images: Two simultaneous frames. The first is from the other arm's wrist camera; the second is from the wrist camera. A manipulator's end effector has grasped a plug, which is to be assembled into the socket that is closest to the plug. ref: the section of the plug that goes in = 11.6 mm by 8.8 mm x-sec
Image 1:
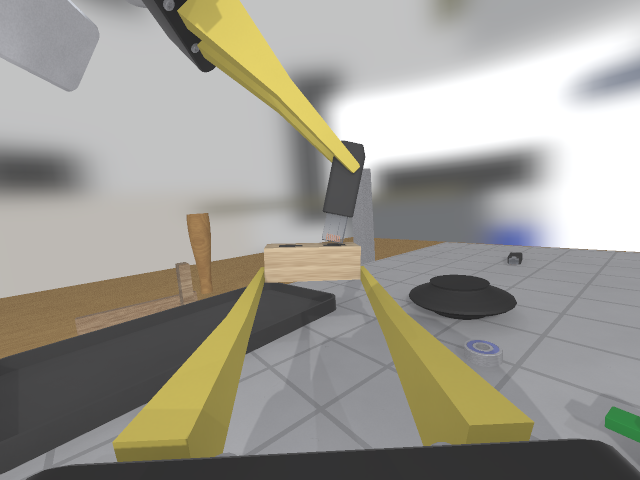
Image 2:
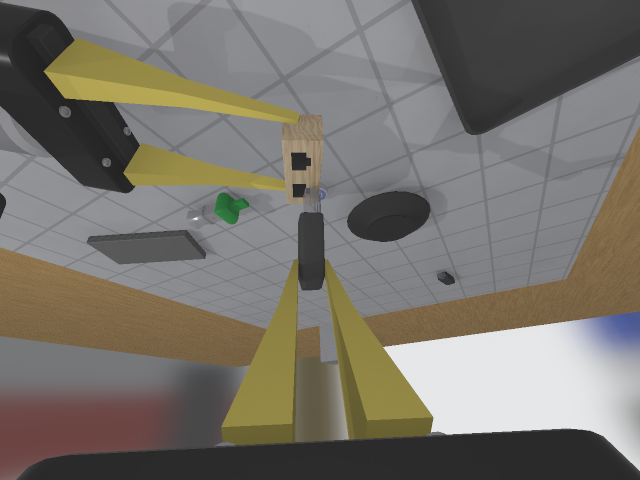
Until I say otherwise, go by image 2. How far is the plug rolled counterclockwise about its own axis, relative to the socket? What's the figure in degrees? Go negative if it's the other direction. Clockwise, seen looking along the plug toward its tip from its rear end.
-5
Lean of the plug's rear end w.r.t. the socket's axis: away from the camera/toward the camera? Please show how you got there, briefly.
Tip at (310, 192)
50 mm back along its center line: (311, 281)
If it were straight, that would be at (311, 276)
The difference has a component of 6.9 px away from the camera
At about 0.68 px/mm, that's 6.9 / 0.68 = 10.1 mm
Its rear end leans asin(10.1 / 50) = 12° that way, so its tip points toward the camera
Final answer: away
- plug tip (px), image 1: (331, 241)
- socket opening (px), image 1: (334, 244)
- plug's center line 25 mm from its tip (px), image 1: (340, 197)
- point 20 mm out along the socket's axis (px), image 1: (334, 207)
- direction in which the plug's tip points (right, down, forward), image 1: [-0.19, 0.98, 0.09]
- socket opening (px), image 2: (299, 191)
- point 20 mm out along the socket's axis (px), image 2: (299, 221)
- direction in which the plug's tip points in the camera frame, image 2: [-0.02, -0.96, 0.27]
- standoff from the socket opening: 1.3 mm
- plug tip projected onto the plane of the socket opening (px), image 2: (310, 190)
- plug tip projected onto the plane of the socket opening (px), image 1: (331, 243)
